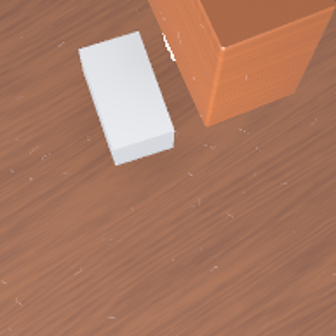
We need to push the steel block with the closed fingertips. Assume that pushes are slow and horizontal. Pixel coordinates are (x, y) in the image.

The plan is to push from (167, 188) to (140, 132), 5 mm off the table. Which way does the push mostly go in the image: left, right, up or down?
up

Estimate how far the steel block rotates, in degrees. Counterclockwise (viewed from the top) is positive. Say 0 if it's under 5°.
0
